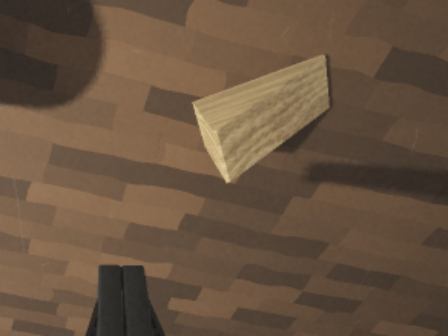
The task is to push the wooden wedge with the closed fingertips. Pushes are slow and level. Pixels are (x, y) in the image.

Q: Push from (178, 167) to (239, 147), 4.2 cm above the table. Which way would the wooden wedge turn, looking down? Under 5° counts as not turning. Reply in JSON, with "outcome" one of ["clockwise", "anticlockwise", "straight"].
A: {"outcome": "straight"}
